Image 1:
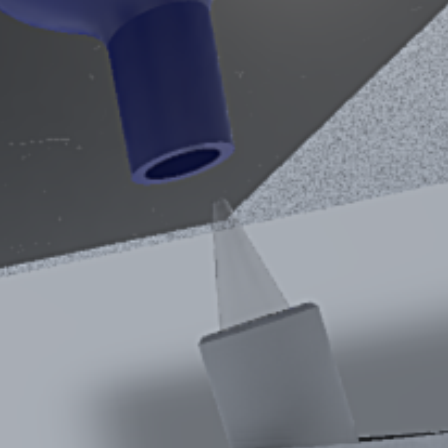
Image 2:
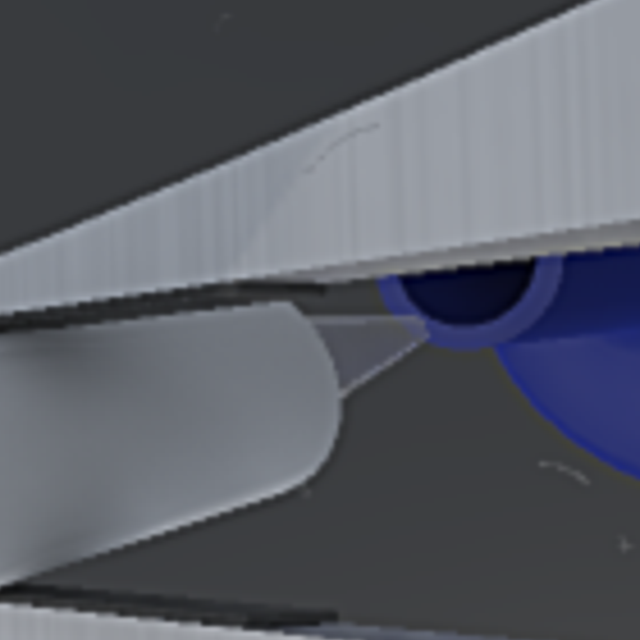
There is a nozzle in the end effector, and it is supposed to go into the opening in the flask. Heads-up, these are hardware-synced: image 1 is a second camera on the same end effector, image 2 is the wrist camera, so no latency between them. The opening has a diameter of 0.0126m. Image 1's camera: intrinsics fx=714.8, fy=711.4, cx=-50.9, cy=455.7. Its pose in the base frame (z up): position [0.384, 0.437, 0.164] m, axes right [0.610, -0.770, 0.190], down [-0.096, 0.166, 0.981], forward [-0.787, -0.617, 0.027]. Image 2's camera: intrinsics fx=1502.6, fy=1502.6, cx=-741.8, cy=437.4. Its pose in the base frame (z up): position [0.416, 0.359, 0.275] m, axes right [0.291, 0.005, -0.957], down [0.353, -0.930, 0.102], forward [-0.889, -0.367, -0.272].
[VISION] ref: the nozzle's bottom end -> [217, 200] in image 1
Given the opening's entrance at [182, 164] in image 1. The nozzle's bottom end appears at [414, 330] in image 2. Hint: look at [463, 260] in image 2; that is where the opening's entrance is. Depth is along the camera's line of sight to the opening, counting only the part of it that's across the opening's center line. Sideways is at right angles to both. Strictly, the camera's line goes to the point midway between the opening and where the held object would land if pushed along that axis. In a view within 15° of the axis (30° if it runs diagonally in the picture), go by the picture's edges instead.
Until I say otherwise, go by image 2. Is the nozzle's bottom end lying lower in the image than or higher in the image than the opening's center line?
lower
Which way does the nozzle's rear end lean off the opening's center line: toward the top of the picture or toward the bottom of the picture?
down
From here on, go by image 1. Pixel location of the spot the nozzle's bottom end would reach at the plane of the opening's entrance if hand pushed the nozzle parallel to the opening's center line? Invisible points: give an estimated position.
[210, 162]
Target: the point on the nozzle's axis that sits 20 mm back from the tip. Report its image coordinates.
[251, 310]
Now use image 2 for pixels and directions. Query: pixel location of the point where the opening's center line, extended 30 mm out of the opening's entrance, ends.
[214, 283]
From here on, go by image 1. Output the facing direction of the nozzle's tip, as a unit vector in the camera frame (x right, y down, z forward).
[-0.32, -0.94, -0.07]
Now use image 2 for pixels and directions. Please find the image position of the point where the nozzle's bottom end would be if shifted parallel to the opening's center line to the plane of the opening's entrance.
[467, 324]
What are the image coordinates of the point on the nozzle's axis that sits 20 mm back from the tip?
[252, 379]
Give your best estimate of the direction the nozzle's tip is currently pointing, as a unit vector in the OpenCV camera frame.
[0.93, -0.24, 0.27]
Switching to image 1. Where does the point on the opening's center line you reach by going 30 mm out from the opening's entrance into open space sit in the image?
[213, 337]
